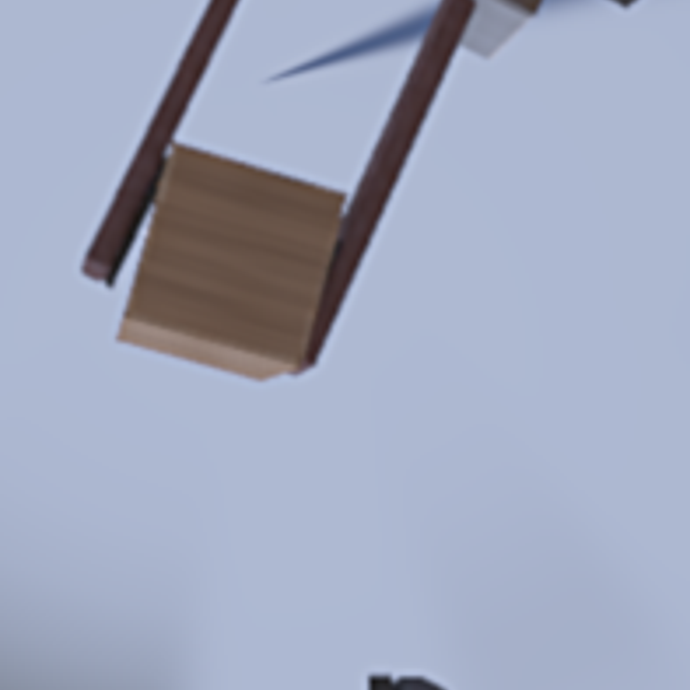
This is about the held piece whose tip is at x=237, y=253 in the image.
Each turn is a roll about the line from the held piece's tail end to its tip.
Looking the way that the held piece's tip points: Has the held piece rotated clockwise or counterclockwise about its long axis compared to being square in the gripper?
Clockwise
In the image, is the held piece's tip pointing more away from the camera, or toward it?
Toward
